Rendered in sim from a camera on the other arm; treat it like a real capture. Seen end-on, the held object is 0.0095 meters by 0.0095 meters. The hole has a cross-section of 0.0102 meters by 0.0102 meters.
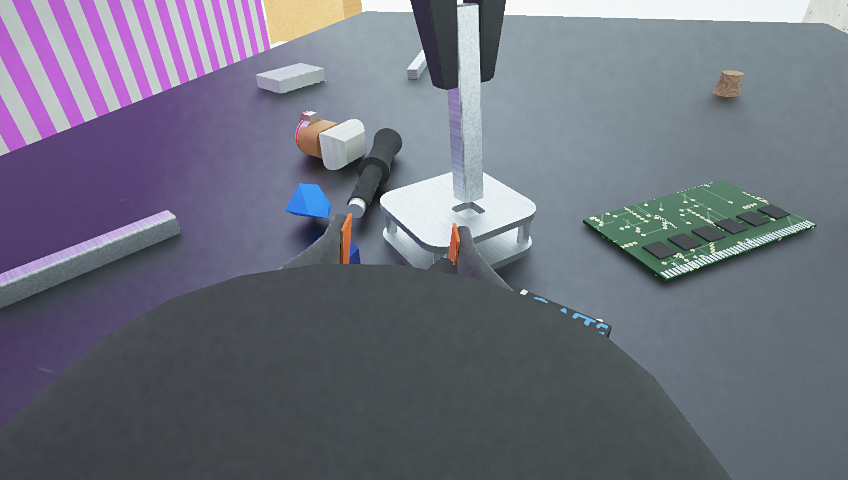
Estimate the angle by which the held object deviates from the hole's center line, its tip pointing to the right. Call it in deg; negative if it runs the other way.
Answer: +4

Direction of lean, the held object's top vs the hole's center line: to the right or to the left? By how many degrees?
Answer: left, 4°
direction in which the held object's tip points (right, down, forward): [0.09, 0.87, 0.48]

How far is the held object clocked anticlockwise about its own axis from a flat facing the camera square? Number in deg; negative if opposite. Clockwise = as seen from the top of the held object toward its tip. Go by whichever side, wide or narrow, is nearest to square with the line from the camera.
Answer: +33
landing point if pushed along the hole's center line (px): [468, 204]

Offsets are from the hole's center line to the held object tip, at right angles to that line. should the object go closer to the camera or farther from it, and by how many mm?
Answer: closer to the camera, 4.1 mm

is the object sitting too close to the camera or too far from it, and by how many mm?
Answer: too far from the camera, 4.1 mm
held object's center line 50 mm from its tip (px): [463, 70]
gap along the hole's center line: 3.1 mm
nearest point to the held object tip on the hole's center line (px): [468, 202]
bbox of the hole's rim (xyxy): [450, 200, 485, 218]

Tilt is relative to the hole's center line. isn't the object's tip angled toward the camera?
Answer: yes

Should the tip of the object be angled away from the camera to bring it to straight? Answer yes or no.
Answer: yes
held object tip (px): [468, 198]

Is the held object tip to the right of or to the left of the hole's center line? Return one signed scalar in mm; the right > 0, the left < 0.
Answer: 0.0

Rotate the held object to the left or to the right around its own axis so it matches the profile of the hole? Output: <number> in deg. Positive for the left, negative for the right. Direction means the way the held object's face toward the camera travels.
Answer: -3
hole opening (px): [468, 209]
